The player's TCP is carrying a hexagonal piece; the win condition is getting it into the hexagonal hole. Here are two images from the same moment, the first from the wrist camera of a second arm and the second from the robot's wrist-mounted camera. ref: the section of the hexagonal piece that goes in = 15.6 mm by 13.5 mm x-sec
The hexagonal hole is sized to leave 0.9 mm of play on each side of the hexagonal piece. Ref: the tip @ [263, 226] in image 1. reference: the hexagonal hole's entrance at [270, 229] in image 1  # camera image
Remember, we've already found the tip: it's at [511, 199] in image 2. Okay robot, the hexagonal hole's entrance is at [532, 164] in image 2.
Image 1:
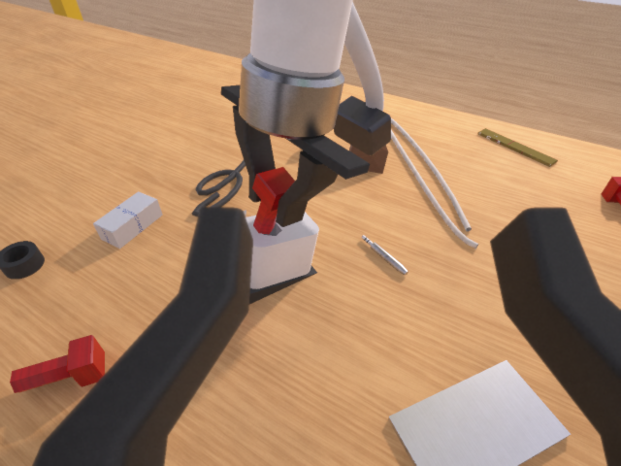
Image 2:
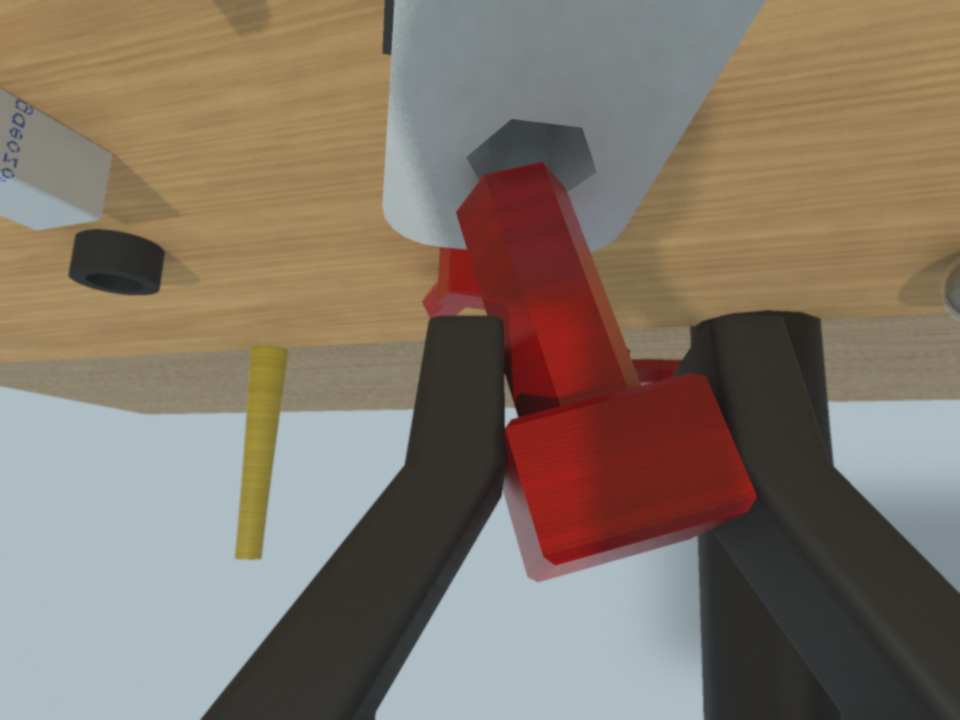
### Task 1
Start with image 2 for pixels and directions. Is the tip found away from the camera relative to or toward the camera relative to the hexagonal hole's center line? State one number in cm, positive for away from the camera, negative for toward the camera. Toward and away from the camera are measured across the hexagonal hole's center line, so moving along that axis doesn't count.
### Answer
0.43
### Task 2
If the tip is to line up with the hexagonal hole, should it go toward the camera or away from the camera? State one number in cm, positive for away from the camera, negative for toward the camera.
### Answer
-0.43
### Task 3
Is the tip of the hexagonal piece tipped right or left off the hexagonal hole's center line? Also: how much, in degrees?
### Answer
Left, 15°
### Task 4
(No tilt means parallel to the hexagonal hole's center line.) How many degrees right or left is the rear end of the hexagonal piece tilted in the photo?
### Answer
15° right.
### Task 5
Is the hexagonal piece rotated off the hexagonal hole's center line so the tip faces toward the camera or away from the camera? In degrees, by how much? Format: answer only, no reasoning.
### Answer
Toward, 3°
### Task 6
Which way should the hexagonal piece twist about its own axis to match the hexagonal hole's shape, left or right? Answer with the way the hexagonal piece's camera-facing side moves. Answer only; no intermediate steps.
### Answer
Right
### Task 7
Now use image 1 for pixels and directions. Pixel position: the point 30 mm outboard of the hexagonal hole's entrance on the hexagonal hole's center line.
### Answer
[274, 194]
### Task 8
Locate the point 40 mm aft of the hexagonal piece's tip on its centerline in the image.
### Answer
[276, 189]
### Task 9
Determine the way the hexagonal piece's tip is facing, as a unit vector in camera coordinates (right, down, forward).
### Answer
[-0.31, 0.61, 0.73]
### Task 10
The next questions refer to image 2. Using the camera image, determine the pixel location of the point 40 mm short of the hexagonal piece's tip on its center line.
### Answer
[607, 481]
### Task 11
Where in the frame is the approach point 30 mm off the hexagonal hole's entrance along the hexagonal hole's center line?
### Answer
[540, 375]
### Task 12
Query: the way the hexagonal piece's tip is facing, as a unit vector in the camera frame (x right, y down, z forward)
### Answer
[-0.26, -0.89, 0.37]
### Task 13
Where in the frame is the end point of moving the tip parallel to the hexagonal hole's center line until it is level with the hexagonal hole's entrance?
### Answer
[510, 186]
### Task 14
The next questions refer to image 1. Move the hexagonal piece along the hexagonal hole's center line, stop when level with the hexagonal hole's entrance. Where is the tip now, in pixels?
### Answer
[263, 228]
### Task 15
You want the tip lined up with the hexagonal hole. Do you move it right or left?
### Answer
Right
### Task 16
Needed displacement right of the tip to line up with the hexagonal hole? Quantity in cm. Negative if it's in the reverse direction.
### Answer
0.52
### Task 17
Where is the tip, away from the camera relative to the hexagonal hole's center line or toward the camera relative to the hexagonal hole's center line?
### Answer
Toward
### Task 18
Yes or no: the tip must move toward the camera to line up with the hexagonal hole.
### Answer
No
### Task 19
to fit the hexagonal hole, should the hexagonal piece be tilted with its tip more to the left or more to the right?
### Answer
right
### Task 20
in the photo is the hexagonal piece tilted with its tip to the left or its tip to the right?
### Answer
left
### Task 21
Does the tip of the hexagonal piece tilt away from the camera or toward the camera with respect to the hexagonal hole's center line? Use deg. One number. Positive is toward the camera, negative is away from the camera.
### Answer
-13
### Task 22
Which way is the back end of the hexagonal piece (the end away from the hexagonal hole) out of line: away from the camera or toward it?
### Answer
Toward it
